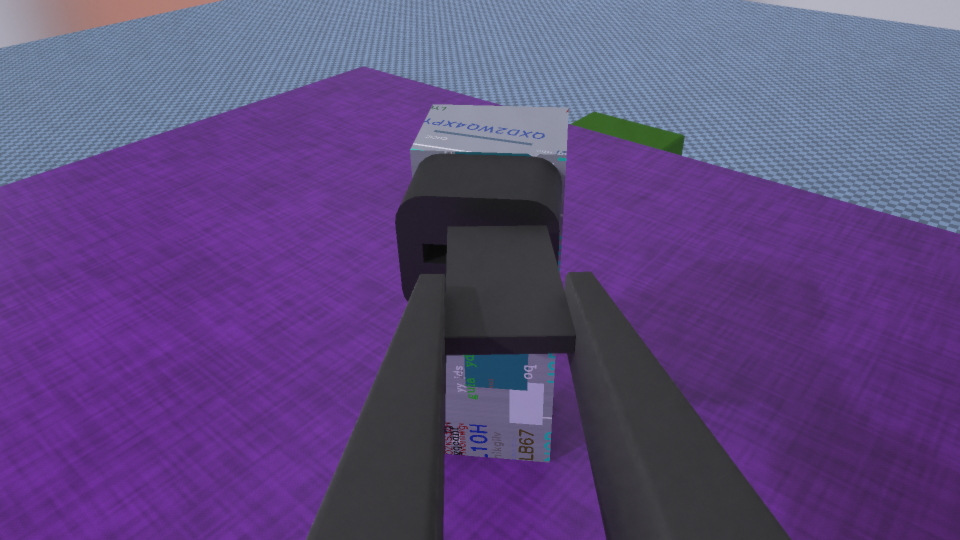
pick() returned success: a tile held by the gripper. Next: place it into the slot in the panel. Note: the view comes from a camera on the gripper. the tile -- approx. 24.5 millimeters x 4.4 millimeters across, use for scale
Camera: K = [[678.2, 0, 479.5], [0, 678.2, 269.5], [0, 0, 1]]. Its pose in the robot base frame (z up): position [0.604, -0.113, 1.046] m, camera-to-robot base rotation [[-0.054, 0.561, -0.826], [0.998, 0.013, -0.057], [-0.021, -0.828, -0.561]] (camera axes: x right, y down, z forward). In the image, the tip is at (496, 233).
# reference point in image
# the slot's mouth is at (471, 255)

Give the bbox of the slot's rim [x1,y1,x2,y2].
[422, 243, 521, 267]
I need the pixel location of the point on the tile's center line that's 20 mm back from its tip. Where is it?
(501, 273)
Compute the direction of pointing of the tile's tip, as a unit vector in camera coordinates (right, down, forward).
[-0.03, -0.49, 0.87]
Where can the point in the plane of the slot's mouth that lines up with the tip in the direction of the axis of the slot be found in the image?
(498, 224)
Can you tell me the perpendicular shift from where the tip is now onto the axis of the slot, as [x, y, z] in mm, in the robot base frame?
[-0.5, -7.2, -9.8]
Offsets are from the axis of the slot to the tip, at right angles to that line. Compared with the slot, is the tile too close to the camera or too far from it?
Too close
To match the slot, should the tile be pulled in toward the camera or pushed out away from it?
Pushed out
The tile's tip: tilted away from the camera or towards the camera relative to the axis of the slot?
Away
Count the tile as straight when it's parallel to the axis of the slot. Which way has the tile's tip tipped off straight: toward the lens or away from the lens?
Away from the lens, by 7°.
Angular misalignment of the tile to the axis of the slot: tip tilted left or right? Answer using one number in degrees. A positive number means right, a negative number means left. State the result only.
-8
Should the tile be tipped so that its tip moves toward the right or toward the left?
Its tip should move toward the right.
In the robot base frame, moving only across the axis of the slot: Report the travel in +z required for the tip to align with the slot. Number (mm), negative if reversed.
-9.8
